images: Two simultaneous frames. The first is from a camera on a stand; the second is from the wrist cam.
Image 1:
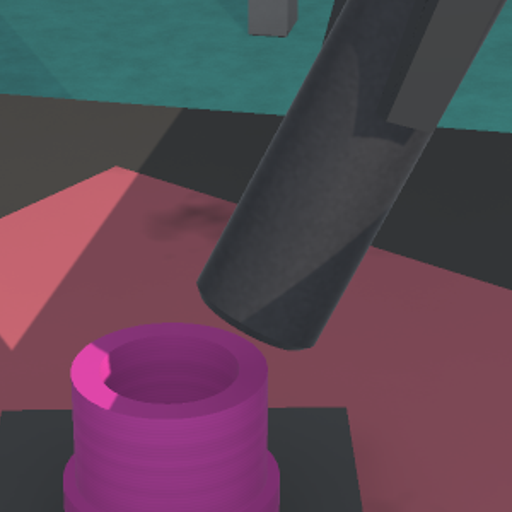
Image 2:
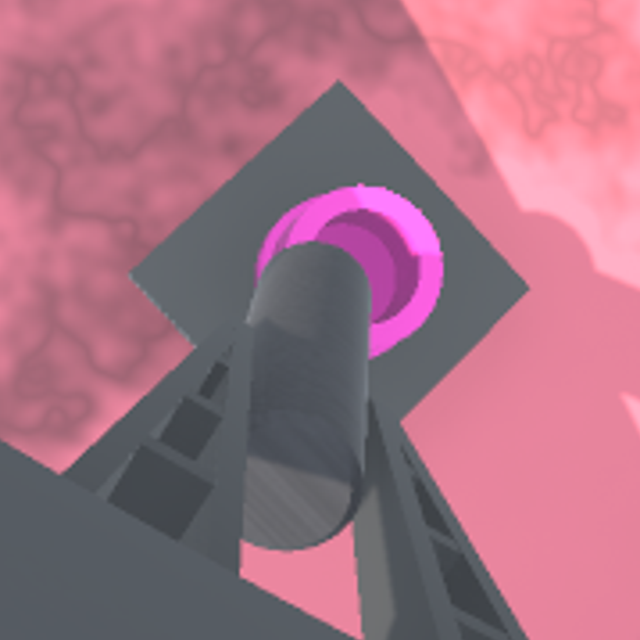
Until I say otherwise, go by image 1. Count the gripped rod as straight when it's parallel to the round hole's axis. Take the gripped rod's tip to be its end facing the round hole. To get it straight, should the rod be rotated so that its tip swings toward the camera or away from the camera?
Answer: Away from the camera
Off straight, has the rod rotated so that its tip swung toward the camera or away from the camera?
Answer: Toward the camera
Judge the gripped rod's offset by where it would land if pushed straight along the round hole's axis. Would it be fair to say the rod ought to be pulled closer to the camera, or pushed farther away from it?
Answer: pushed
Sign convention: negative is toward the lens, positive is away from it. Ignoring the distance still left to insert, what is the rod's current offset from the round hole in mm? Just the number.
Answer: -3.6
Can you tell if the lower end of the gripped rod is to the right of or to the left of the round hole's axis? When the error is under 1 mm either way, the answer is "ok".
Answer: right
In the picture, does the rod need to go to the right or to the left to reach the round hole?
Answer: It needs to go to the left.
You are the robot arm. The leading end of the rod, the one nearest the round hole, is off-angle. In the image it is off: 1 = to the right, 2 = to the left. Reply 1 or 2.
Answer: 2
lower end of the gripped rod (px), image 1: [251, 320]
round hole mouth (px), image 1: [169, 368]
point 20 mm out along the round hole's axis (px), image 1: [167, 252]
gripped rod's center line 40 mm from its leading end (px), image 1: [377, 89]
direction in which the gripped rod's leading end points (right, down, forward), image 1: [-0.46, 0.87, 0.20]
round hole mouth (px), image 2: [364, 266]
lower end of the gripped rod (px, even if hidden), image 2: [314, 293]
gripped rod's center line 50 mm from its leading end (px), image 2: [293, 419]
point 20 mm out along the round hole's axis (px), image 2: [391, 253]
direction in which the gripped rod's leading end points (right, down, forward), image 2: [0.07, -0.36, 0.93]
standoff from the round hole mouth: 10.3 mm
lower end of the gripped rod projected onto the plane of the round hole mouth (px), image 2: [303, 298]
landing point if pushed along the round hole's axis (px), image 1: [251, 379]
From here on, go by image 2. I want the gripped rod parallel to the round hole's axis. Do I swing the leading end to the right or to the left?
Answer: left
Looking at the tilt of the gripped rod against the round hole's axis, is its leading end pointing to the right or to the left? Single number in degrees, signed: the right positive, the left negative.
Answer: 13
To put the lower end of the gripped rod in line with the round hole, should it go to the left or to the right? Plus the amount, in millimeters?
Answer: right, 11.7 mm
